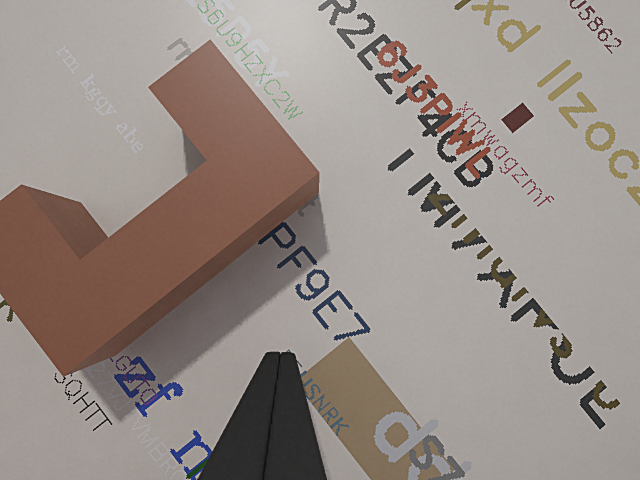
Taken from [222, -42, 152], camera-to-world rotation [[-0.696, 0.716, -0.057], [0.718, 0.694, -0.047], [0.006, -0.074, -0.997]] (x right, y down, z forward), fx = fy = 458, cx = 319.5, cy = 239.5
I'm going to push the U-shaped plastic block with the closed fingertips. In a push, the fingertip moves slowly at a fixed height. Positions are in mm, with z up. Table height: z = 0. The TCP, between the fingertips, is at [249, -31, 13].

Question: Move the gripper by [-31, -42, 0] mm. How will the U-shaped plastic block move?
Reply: It slides, and turns counterclockwise by about 15° (seen from above).

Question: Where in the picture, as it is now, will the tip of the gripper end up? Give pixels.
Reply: [254, 190]

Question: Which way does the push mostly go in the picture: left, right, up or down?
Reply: up
